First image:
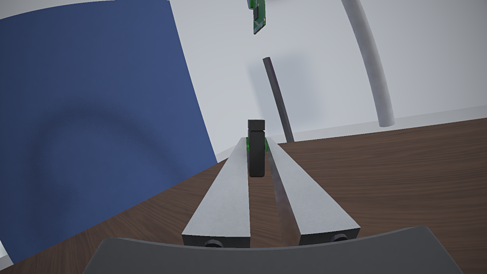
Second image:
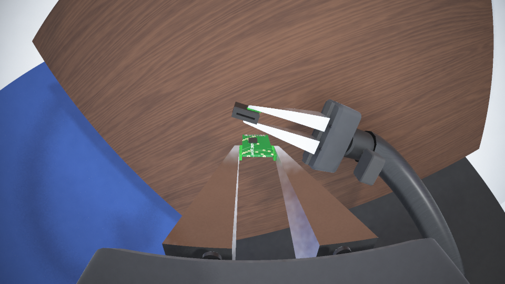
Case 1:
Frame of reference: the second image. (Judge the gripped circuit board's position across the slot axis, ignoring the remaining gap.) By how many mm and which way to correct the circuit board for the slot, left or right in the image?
7.6 mm left

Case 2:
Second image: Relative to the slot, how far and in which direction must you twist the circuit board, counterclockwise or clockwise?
Twist it 17° clockwise.

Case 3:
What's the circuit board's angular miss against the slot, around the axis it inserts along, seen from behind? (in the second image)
17 degrees counterclockwise

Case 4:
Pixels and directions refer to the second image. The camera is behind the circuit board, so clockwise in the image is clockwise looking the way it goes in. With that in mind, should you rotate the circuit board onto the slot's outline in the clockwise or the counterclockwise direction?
Rotate it in the clockwise direction.
